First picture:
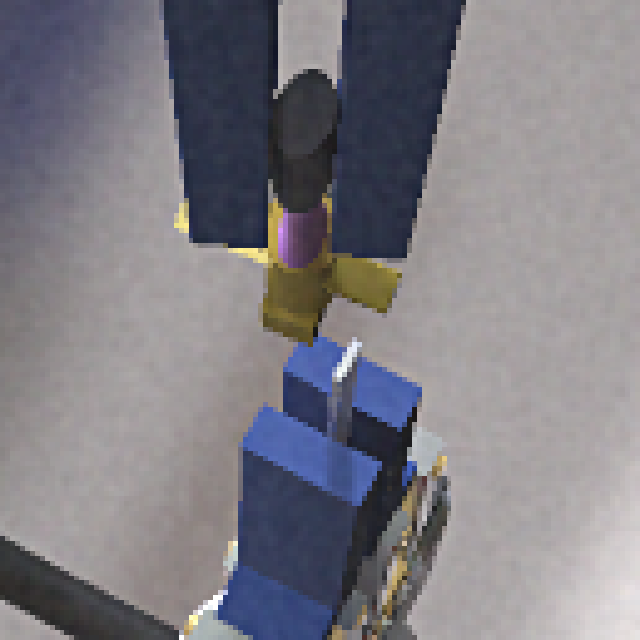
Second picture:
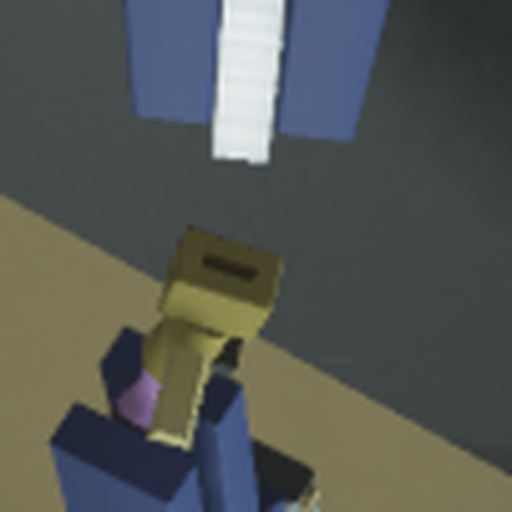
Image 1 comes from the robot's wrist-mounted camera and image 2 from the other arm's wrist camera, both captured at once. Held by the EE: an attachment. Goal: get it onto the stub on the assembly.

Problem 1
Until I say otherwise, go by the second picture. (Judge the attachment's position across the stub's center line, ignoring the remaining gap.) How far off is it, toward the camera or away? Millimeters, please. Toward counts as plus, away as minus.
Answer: +6.9 mm

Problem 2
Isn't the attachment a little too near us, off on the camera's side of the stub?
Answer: Yes

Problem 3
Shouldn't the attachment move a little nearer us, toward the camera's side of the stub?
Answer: No

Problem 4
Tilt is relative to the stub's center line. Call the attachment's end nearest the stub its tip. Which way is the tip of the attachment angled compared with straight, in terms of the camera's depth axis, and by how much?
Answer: Toward the camera, 4°

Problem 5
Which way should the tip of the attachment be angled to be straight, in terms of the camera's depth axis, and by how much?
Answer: Away from the camera, 4°

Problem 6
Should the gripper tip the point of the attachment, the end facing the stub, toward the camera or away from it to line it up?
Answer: Away from it

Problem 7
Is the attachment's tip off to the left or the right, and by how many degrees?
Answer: The right, 11°

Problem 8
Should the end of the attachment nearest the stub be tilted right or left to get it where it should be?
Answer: left
